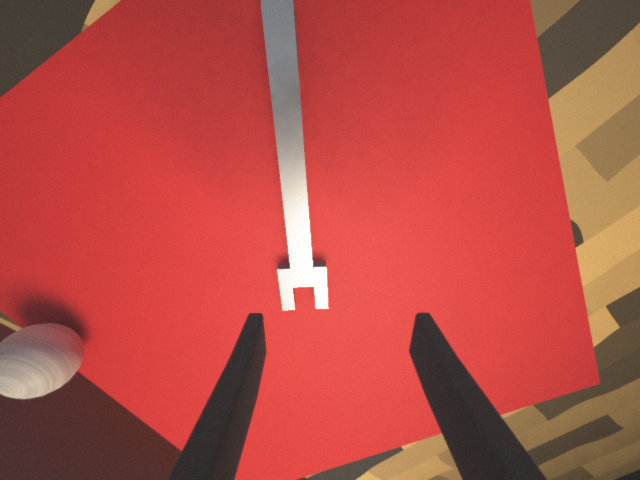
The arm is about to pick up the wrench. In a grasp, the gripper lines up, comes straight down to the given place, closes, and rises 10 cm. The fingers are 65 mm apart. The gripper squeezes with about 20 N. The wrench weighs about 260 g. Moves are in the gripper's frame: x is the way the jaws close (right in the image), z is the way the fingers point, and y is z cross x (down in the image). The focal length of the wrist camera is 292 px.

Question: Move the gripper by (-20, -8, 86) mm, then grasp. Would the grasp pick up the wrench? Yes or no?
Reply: Yes
